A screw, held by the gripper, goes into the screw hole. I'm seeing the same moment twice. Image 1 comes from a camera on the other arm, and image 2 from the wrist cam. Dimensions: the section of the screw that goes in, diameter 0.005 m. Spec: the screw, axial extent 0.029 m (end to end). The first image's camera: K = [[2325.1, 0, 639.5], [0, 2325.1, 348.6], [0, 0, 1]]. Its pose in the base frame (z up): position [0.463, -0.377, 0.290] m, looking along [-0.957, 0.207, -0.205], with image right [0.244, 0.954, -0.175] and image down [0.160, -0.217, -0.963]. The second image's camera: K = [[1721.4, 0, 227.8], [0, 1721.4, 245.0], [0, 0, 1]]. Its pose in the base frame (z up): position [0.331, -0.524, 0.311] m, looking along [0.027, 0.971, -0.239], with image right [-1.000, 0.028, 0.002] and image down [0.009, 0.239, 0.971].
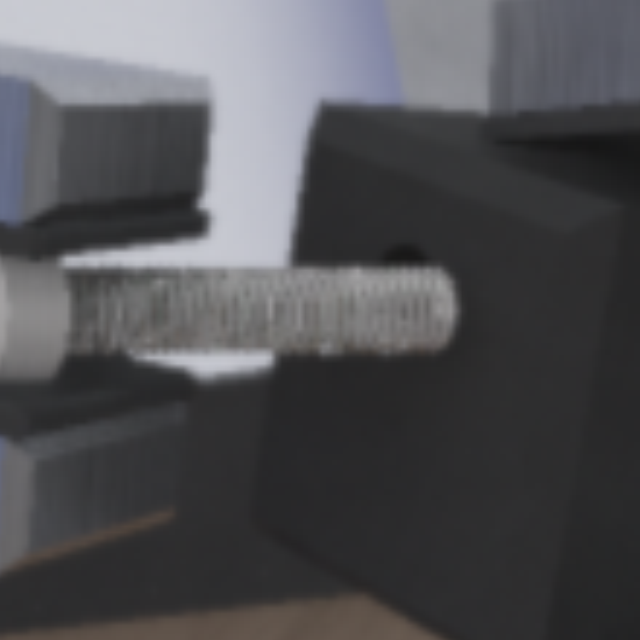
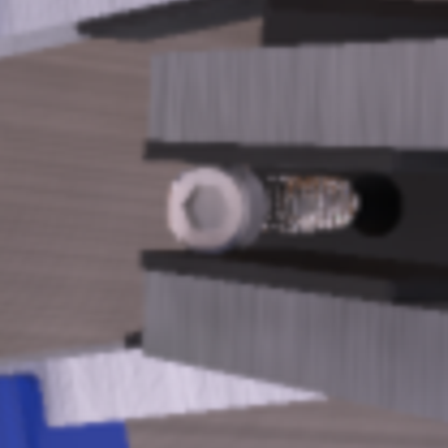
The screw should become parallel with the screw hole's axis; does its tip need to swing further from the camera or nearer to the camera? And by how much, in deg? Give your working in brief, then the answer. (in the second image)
Tip at [333, 202]
20 mm back along its center line: [250, 206]
If it were straight, that would be at [229, 209]
The difference has a component of 20.6 px nearer to the camera
At about 9.69 px/mm, that's 20.6 / 9.69 = 2.1 mm
Its rear end leans asin(2.1 / 20) = 6° that way, so its tip points further from the camera
Final answer: Nearer, 6°
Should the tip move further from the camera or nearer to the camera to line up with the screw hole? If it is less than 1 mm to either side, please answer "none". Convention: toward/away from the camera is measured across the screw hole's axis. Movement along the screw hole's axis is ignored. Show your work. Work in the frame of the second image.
The second image: tip at [333, 202], screw hole at [373, 205]
The first image: tip at [437, 309], screw hole at [404, 295]
Let g be the gap along the axis, d the offset away from the second image's camera, and s the offset downward in the second image
s ≈ -0.5 mm
In the second image it looks 3.9 mm out along the axis: 0.44 g + 0.9 d = 3.9
In the first image it looks -2.0 mm out along the axis: 0.79 g - 0.62 d - 0.05 s = -2.0
Solving: g = 0.6 mm, d = 4.0 mm
Final answer: Nearer
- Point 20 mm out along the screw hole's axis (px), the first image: [121, 294]
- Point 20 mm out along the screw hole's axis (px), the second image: [273, 212]
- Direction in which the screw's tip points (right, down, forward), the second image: [0.42, -0.04, 0.91]
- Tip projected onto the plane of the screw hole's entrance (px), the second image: [336, 202]
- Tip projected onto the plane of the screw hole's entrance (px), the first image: [445, 309]
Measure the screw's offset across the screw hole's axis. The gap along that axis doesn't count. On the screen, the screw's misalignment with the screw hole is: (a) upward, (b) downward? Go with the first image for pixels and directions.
(b) downward
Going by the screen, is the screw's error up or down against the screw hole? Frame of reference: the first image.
The error is down on the screen.
